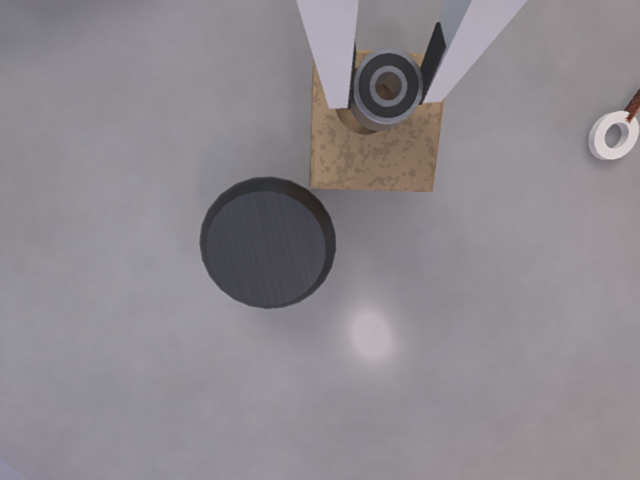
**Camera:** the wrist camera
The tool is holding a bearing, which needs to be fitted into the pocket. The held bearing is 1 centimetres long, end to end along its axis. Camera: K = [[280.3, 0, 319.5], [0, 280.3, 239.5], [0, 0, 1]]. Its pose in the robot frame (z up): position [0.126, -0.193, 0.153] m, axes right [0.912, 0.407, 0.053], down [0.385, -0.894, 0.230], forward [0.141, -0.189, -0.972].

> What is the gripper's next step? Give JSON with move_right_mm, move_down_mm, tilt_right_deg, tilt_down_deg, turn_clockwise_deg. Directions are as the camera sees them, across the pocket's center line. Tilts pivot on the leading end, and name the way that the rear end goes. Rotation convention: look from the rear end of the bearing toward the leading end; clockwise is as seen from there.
{"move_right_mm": -3.9, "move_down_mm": -0.3, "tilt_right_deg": 0, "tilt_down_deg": 5, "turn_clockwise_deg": 0}
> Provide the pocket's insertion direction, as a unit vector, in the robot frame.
[0.00, 0.00, -1.00]
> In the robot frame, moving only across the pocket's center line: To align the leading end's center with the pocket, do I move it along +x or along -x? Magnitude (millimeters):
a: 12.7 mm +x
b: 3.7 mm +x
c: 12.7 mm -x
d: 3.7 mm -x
d
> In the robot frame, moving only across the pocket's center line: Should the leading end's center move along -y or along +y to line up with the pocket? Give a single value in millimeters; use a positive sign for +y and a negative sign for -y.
-1.4
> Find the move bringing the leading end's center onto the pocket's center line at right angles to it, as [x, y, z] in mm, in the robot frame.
[-3.7, -1.4, 0.0]
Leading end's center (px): [380, 97]
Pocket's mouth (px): [366, 101]
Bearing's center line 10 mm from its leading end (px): [388, 86]
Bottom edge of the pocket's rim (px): [364, 134]
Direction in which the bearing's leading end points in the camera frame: [-0.05, -0.14, 0.99]
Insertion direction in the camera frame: [-0.05, -0.23, 0.97]
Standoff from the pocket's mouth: 6.7 mm
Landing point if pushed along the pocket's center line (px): [375, 101]
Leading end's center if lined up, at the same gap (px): [369, 96]
